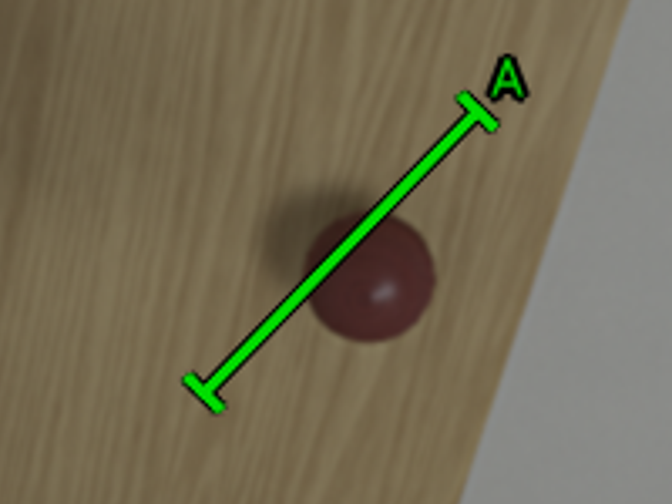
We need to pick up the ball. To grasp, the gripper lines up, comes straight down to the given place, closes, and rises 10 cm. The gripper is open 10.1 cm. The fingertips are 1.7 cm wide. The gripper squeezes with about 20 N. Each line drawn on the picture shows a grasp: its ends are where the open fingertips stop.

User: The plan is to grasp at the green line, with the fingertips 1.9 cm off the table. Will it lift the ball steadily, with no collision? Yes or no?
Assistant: Yes
